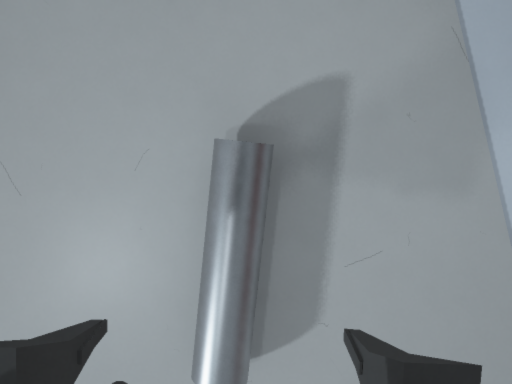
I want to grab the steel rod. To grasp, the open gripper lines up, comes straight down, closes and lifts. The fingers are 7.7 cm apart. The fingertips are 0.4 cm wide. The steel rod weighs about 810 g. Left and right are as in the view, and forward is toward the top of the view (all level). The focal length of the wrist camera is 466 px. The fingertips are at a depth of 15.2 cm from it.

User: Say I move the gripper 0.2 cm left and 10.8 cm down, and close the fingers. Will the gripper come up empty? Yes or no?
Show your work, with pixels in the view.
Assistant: Open fingertips: (166, 249) and (304, 254)
Their height above the table: 1.0 cm
Way in: clear.
The fingers overlap it by 2.2 cm from their tips.
Width at the pads: 3.1 cm
Once gripped, the pads press on it head-on.
Weight: about 810 g
Center of mass: (231, 262), 0.5 cm horizontally from the middle of where it's gripped
The pads can hold that.
Answer: No

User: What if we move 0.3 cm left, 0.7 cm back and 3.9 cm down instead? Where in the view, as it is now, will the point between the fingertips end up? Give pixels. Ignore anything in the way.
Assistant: (225, 308)

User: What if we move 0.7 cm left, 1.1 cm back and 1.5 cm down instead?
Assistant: (208, 341)

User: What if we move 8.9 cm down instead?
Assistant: (237, 260)

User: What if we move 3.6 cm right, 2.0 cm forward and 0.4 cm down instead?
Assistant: (336, 267)
